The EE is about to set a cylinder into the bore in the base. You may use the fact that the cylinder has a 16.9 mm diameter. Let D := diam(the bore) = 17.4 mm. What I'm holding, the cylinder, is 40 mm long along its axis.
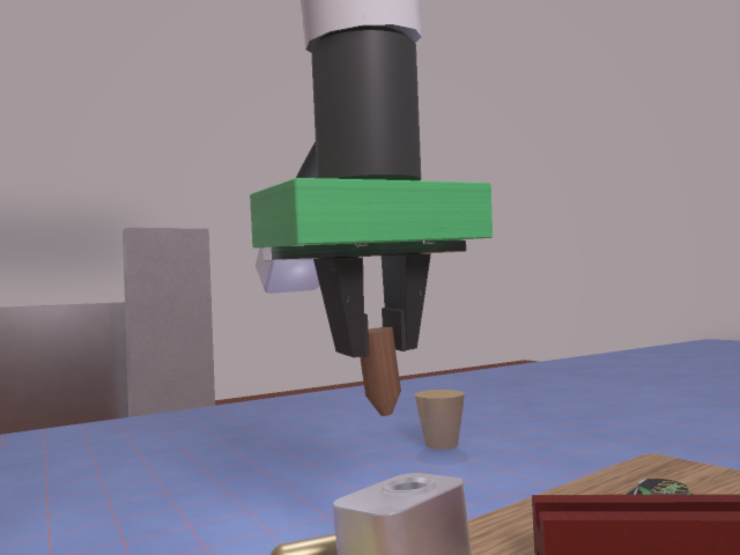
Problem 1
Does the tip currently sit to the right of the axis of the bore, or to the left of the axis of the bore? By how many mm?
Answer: 6.9 mm left

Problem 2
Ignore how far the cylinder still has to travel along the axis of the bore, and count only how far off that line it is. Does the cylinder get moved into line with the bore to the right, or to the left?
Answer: right

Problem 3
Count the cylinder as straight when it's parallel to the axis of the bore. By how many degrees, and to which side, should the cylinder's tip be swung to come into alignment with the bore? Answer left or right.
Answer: 2 degrees, left

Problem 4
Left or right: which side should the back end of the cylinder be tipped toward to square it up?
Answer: Right

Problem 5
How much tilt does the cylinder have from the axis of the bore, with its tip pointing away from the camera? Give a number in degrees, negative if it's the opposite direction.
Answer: 8

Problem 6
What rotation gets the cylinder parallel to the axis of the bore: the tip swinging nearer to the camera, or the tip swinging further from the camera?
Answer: nearer

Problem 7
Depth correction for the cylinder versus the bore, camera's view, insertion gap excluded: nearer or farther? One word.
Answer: farther

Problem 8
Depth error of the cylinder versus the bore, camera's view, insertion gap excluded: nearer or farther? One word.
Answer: nearer

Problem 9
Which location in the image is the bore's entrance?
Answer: (408, 483)

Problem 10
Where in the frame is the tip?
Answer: (386, 414)

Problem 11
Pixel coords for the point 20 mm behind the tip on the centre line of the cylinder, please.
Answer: (380, 372)

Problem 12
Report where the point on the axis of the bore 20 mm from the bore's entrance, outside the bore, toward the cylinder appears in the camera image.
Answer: (403, 440)

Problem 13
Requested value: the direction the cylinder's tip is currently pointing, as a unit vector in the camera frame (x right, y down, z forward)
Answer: [0.14, 0.99, 0.05]

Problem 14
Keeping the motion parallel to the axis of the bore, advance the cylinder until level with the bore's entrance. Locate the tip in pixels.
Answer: (394, 487)
